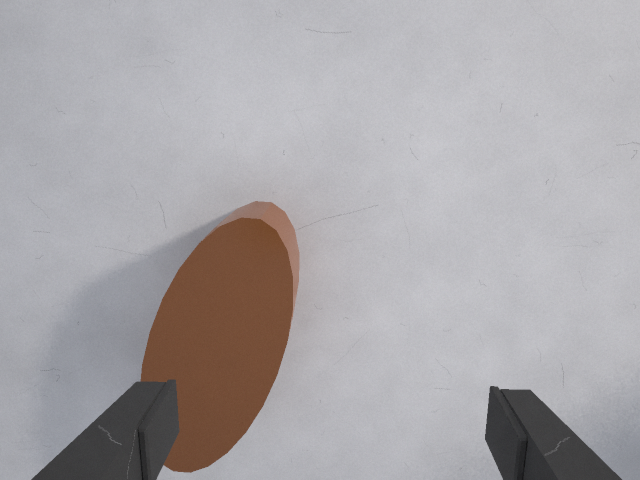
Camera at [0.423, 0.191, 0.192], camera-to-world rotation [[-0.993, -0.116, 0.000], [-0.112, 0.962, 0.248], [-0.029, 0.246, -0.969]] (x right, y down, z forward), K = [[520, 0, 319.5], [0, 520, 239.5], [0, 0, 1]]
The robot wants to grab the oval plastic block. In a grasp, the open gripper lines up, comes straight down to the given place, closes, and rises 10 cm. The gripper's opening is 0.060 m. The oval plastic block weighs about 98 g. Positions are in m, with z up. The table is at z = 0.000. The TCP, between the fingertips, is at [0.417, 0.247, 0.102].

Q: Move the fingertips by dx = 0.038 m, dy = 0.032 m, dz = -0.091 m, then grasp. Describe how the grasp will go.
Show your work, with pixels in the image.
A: Open fingertips: [145, 336] and [302, 339]
Their height above the table: 0.011 m
Way in: clear.
The fingers overlap it by 0.020 m from their tips.
Width at the pads: 0.050 m
Once gripped, the pads press on it about 10° from head-on.
Weight: about 98 g
Center of mass: [223, 335], 0.003 m horizontally from the middle of where it's gripped
The pads can hold that.
Answer: It's held firmly, and lifts cleanly.
